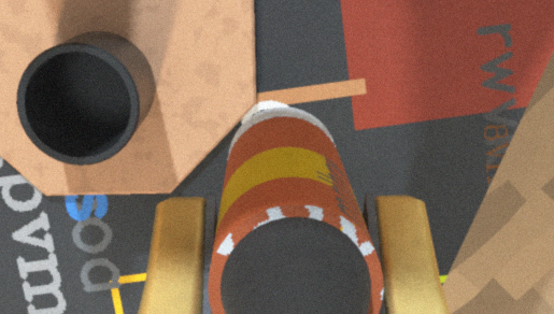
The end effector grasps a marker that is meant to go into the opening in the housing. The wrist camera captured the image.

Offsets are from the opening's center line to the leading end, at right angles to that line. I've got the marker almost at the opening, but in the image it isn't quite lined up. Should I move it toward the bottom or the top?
top
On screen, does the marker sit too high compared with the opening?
No
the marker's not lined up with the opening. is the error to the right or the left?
to the right
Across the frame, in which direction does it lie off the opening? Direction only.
right
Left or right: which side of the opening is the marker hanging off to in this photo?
right
